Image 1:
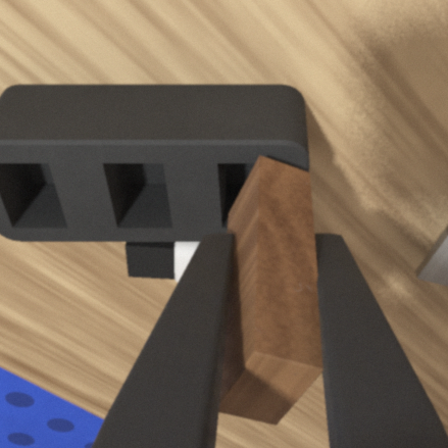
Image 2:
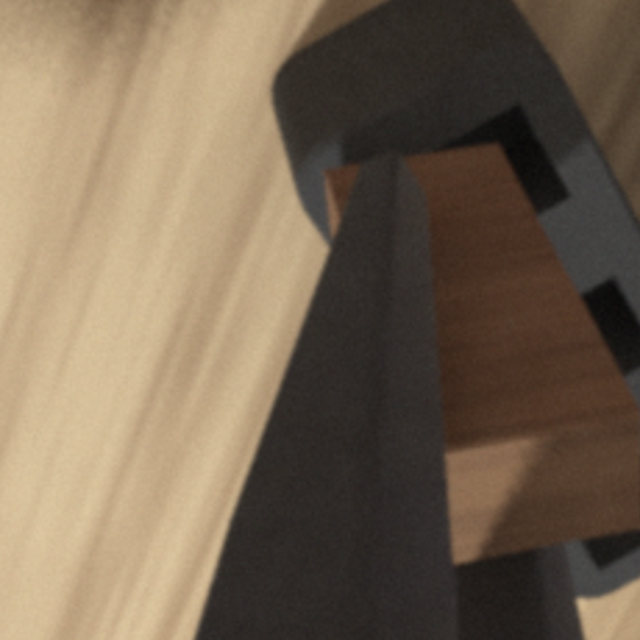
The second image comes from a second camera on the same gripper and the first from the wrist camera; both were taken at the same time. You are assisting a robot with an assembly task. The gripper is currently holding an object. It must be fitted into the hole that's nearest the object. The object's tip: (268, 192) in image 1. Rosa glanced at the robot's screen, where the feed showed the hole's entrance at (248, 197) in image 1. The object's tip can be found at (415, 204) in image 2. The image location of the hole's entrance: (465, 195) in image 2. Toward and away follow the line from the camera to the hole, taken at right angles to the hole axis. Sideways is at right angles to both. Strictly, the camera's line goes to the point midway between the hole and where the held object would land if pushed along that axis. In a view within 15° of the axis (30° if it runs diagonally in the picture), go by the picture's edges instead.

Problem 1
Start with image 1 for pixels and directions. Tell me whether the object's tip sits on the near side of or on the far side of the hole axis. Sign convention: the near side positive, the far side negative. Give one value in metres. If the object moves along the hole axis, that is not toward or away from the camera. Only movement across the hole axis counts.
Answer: 0.0059
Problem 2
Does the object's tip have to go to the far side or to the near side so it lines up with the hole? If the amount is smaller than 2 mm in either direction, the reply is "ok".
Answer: Far side
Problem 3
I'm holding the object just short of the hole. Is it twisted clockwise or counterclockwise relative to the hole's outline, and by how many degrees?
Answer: Clockwise, 24 degrees.
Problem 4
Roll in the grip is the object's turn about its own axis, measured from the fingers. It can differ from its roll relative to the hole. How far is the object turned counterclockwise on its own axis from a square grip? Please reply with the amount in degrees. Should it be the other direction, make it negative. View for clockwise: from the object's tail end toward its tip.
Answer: -24
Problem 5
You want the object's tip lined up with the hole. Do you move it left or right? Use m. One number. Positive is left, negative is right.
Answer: 0.0051
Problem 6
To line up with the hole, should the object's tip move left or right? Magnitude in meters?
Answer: Left, 0.0051 m
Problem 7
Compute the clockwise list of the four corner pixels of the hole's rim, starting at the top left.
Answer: (217, 163), (278, 163), (277, 228), (222, 228)
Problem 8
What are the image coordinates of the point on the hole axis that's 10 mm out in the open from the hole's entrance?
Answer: (247, 222)
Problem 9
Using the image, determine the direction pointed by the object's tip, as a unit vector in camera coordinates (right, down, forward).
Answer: [0.00, -0.65, 0.76]
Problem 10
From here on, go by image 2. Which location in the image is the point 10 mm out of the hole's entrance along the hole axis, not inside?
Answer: (483, 233)
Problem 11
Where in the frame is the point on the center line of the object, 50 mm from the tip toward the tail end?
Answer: (512, 443)
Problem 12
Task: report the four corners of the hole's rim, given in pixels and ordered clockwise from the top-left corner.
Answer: (356, 194), (519, 102), (571, 196), (414, 285)
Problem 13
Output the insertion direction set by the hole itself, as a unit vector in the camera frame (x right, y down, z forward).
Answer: [-0.22, -0.49, 0.85]
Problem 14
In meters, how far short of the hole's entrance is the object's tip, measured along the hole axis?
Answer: 0.0050 m
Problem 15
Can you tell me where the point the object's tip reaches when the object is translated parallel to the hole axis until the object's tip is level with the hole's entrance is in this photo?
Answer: (407, 186)
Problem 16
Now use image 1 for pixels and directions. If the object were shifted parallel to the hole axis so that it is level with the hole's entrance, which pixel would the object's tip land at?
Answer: (268, 180)
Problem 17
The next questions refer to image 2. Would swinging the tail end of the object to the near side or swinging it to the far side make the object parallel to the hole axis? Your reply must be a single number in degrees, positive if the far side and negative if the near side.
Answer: 0
